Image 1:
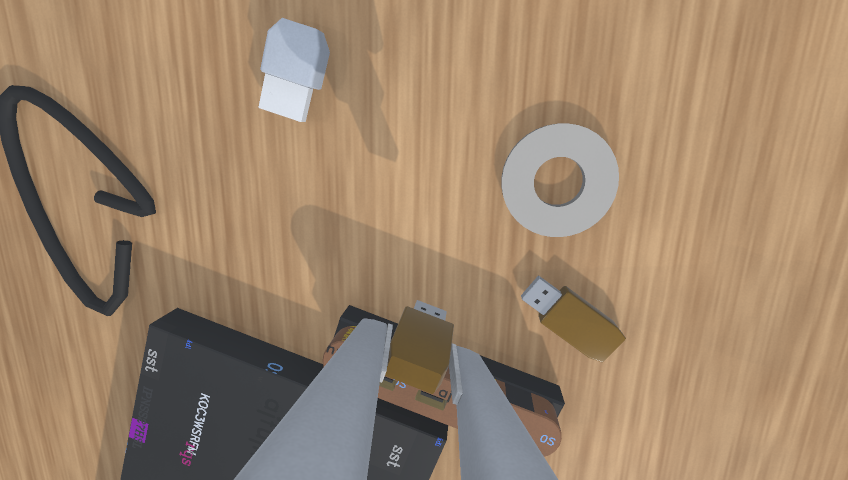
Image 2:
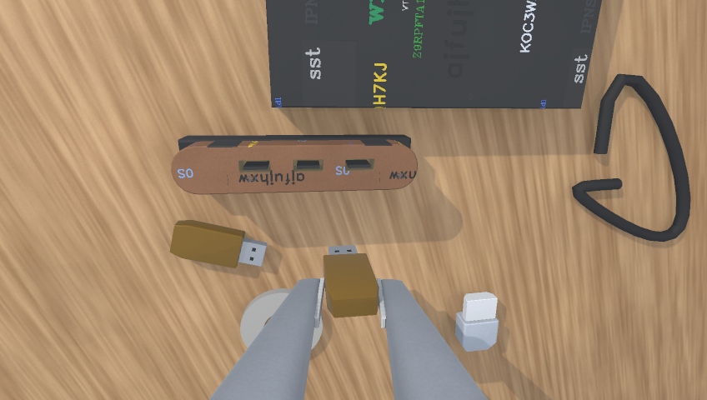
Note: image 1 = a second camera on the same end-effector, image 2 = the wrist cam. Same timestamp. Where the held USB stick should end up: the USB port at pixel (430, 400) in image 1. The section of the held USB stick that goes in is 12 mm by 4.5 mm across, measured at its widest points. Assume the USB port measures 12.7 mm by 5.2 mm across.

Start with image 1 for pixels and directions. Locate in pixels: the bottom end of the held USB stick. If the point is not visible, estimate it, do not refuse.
(430, 310)
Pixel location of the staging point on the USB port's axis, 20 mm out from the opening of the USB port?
(425, 433)
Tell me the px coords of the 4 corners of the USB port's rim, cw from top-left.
(418, 389), (447, 400), (443, 410), (414, 399)
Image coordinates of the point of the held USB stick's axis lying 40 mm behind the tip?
(414, 366)
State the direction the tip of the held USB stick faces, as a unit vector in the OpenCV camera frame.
[0.12, -0.25, 0.96]
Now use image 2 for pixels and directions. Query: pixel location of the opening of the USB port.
(308, 165)
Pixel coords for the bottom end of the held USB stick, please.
(341, 250)
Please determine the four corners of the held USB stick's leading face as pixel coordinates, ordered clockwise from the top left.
(328, 246), (355, 244), (354, 254), (328, 255)
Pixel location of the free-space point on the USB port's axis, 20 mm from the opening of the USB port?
(309, 177)
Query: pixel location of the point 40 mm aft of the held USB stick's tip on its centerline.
(353, 300)
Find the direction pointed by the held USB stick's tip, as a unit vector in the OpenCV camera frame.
[-0.13, -0.30, 0.94]
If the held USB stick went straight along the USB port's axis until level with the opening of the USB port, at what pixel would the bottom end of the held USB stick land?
(341, 247)
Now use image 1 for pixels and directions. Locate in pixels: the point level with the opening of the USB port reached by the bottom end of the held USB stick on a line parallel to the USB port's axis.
(430, 307)
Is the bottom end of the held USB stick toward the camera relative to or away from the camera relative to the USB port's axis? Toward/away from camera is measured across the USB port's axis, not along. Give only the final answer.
toward
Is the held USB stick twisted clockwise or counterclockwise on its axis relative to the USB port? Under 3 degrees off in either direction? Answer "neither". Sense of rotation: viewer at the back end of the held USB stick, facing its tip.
neither
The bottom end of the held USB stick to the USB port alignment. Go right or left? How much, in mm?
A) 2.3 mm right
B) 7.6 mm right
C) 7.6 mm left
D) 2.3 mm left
B
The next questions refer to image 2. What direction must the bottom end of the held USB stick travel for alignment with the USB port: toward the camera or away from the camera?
toward
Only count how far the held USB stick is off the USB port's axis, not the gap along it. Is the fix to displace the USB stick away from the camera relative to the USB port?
No
